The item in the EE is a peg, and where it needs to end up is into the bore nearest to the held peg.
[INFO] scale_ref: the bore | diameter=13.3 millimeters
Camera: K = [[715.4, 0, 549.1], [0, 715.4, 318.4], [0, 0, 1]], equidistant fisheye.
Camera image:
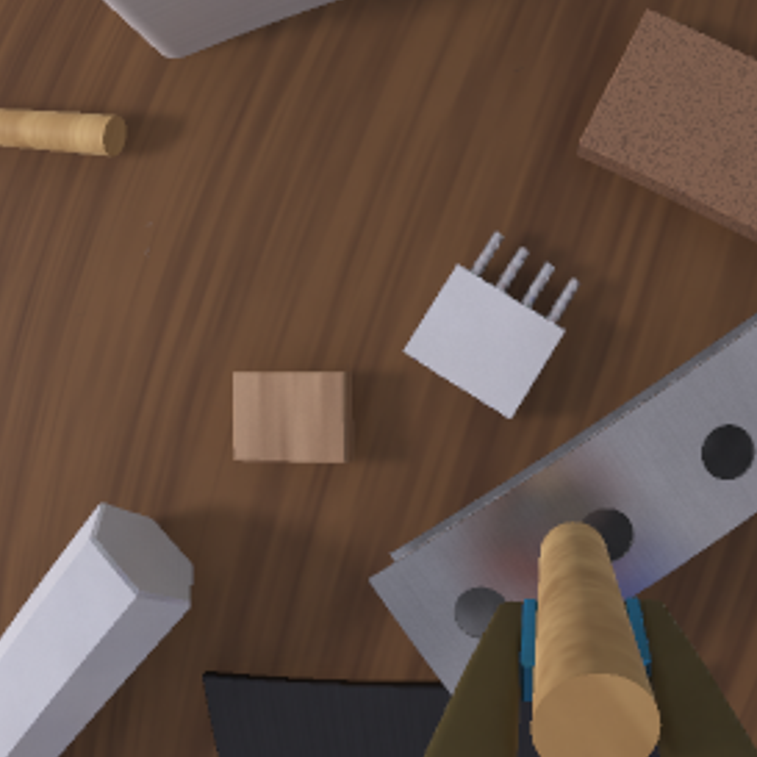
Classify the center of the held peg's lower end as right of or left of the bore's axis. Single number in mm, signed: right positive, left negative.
-9

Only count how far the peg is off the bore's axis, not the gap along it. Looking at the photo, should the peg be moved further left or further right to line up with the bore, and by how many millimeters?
Further right, 9 mm

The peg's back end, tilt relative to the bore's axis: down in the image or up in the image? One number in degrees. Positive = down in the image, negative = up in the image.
1

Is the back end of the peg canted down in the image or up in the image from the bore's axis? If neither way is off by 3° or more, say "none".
none

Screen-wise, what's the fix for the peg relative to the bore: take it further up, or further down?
Take it further down on the screen.

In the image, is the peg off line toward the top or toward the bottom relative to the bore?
Toward the top

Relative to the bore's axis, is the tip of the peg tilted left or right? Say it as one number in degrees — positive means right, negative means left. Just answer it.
1
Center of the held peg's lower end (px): x=573, y=553
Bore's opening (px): x=605, y=535
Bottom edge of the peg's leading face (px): x=573, y=584
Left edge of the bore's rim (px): x=577, y=536
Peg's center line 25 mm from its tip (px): x=578, y=592
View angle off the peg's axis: 15°
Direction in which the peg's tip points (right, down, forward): [0.00, 0.07, 1.00]
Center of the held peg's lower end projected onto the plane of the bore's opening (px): x=567, y=526
